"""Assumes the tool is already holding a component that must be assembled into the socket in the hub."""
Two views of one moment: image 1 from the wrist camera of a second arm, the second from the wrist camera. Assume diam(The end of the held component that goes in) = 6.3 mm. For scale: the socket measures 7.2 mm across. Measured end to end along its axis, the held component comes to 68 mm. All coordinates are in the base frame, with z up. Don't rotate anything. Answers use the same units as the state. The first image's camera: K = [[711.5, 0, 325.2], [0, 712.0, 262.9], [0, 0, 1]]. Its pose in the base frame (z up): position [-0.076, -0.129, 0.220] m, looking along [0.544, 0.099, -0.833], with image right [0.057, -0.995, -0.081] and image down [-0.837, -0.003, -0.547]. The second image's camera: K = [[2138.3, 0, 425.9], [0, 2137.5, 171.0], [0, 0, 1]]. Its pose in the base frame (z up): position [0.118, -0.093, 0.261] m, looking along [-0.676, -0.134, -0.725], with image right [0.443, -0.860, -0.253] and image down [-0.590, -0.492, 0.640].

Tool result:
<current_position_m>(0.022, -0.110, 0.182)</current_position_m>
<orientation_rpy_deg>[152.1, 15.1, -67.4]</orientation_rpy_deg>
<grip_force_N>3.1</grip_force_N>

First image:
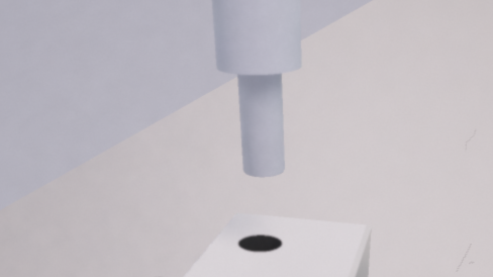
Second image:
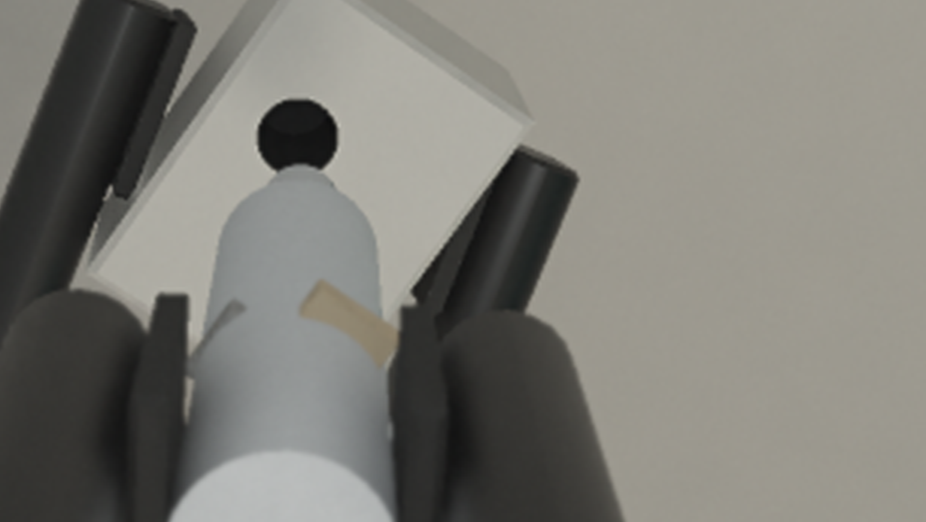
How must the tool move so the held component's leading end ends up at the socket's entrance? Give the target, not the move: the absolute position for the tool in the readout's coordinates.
(0.017, -0.108, 0.170)
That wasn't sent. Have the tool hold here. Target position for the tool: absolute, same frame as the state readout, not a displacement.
(0.022, -0.110, 0.182)
